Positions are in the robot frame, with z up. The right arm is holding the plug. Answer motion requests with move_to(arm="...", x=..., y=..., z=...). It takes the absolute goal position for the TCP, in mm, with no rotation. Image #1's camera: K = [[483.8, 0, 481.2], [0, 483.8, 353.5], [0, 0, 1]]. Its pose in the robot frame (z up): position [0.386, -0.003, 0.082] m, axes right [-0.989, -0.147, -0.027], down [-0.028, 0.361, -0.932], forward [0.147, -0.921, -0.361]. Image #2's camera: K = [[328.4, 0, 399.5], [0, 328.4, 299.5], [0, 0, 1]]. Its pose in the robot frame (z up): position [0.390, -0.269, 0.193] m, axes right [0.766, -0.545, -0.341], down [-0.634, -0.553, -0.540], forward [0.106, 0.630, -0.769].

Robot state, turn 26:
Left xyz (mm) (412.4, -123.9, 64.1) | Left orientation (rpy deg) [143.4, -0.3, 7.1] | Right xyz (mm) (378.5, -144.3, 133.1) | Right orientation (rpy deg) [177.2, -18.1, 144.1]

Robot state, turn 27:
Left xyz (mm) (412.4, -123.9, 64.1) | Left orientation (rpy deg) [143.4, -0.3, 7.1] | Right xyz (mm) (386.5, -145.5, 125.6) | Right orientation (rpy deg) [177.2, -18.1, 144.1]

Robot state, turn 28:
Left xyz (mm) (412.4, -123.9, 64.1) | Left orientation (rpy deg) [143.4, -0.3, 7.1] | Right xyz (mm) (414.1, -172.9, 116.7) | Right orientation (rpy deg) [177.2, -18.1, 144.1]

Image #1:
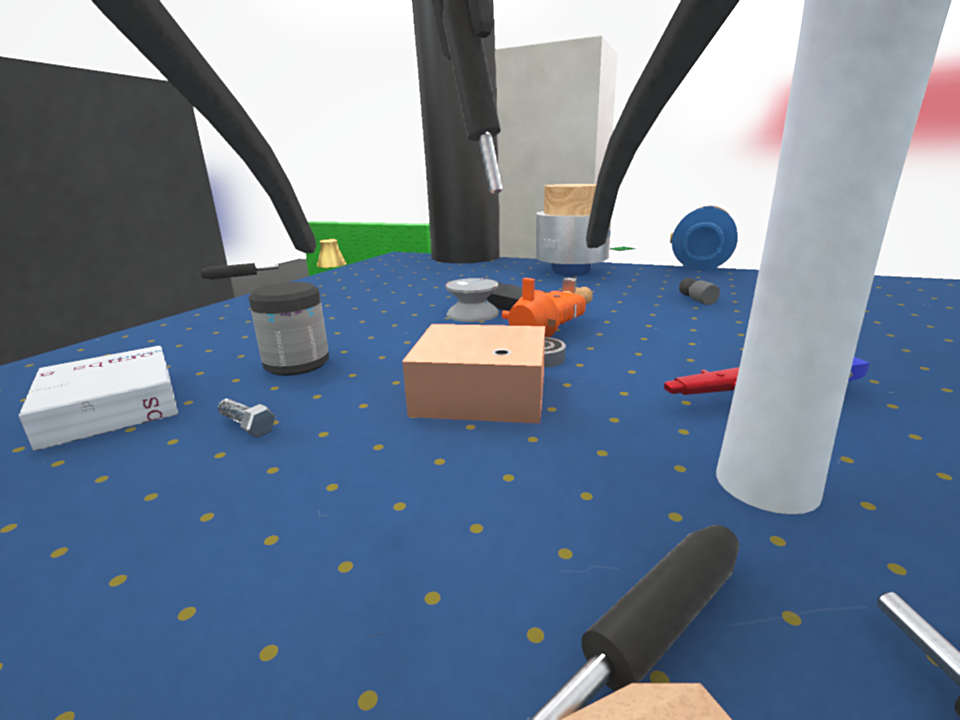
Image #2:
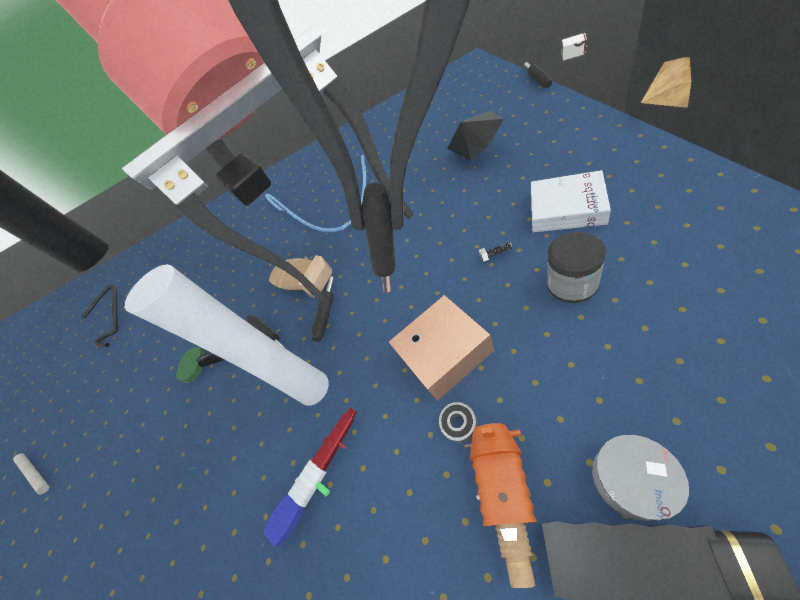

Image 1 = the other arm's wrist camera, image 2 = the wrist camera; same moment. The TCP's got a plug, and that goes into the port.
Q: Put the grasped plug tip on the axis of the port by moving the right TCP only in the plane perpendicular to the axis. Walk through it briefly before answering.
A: Now at (414.1, -172.9, 116.7)
Move by (-1.2, 1.8, 0.0)
x: 414.1 - 1.2 = 412.9
y: -172.9 + 1.8 = -171.1
z: 116.7 + 0.0 = 116.7
Final answer: move_to(arm="right", x=412.9, y=-171.1, z=116.7)

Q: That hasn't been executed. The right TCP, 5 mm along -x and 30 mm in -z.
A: move_to(arm="right", x=409.1, y=-172.9, z=86.7)
